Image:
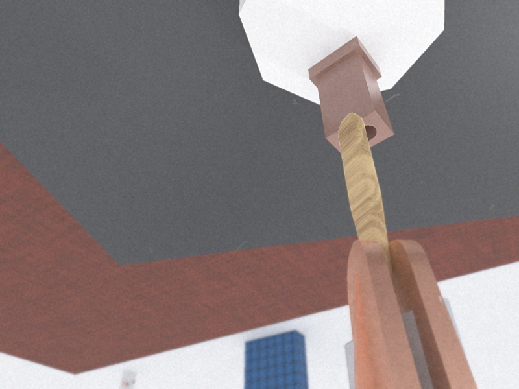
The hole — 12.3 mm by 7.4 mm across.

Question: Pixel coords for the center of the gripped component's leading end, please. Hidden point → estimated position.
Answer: (348, 119)

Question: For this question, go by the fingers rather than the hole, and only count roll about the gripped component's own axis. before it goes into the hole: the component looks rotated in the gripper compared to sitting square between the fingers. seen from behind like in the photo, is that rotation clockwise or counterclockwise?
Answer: clockwise

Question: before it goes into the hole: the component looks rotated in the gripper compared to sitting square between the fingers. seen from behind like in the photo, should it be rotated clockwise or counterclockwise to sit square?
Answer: counterclockwise

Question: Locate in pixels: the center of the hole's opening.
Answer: (359, 136)

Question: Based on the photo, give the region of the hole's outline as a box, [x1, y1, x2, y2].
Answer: [343, 125, 376, 147]

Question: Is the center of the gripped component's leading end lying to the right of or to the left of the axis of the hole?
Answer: left

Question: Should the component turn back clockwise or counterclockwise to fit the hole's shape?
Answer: clockwise

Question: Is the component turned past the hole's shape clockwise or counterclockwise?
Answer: counterclockwise

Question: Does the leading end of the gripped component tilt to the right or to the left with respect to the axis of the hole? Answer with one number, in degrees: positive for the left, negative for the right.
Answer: -1

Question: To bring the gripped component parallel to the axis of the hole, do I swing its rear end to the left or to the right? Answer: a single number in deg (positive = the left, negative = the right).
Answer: -1

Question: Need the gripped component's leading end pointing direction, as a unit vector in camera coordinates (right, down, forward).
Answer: [0.01, -0.76, 0.65]

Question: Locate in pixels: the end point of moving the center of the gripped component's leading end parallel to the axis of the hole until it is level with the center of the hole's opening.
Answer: (347, 113)

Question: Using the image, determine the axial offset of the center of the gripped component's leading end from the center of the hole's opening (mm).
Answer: 3.0 mm

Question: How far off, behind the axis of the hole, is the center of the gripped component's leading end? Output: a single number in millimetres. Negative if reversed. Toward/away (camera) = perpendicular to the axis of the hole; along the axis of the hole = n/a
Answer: -12.0

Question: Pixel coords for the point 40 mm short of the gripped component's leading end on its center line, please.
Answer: (368, 214)

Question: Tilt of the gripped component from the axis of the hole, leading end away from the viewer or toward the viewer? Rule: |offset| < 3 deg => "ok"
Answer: ok

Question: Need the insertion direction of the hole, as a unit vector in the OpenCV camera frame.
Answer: [-0.01, -0.77, 0.64]
